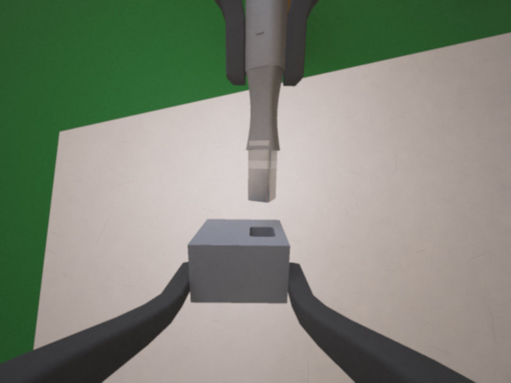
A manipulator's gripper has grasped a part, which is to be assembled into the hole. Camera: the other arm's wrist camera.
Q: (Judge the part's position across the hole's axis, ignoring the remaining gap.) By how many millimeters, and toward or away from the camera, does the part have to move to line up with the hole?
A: 3.7 mm toward the camera.
